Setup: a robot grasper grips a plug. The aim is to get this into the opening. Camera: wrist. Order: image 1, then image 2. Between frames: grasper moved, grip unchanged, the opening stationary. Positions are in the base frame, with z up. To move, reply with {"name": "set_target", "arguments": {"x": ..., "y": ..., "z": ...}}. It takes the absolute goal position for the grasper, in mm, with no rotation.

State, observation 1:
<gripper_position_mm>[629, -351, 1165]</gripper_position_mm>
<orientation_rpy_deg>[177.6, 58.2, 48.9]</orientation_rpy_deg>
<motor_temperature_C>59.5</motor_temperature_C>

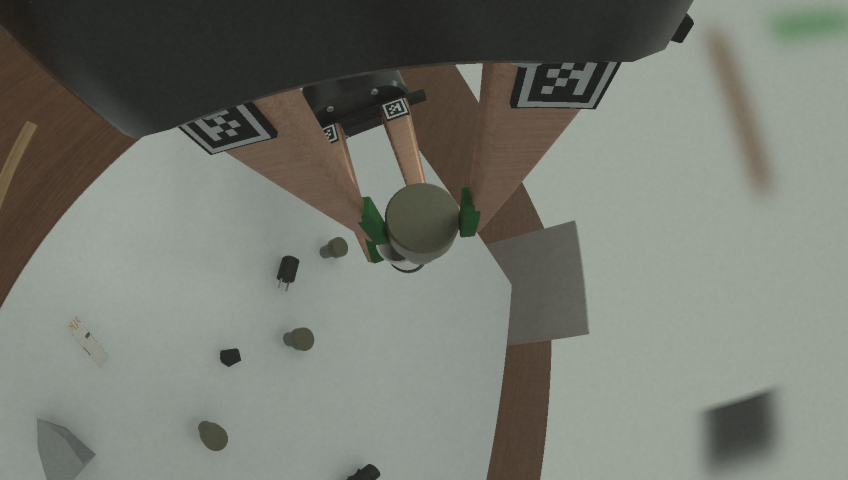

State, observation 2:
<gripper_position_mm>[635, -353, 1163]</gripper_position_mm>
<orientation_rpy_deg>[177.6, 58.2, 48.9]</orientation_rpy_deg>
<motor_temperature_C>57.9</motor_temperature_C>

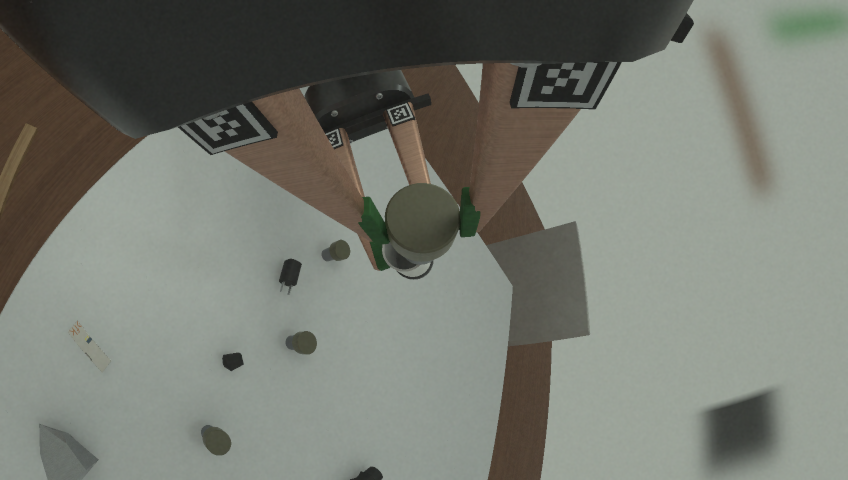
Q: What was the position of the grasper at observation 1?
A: [629, -351, 1165]

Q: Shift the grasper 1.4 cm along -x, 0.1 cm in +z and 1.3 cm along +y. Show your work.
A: Now at [635, -353, 1163]
Move by [-14, 13, 1]
x: 635 - 14 = 621
y: -353 + 13 = -340
z: 1163 + 1 = 1164
Answer: {"name": "set_target", "arguments": {"x": 621, "y": -340, "z": 1164}}
